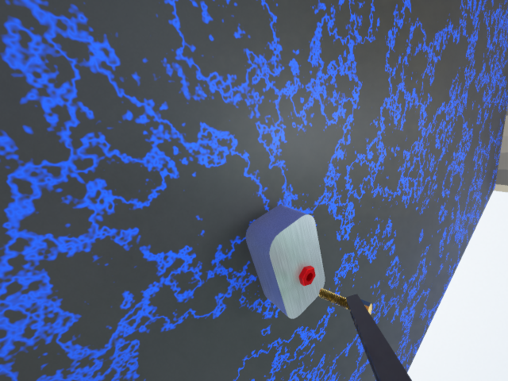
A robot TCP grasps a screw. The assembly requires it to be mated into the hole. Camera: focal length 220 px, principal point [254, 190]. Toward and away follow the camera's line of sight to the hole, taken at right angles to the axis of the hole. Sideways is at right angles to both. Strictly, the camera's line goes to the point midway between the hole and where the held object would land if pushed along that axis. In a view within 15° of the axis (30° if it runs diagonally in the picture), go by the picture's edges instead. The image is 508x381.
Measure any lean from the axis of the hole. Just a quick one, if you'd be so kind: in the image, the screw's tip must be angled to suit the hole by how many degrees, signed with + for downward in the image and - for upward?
-11°
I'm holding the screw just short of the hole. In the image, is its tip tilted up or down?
Down
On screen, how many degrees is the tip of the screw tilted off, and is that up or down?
11°, down
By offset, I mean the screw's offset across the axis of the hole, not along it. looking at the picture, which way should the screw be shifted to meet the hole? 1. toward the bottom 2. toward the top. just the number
2
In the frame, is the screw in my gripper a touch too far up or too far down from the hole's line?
down
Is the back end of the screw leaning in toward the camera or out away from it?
away
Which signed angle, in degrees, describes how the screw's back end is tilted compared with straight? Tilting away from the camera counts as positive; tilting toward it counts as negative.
+11°
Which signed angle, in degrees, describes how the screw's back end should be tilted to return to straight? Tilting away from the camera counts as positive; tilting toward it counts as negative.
-11°
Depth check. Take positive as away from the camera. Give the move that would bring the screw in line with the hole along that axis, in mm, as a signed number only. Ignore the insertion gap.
+1.6
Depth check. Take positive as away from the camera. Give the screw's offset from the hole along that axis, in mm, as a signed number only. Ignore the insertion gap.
-1.6
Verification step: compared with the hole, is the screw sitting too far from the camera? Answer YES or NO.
NO
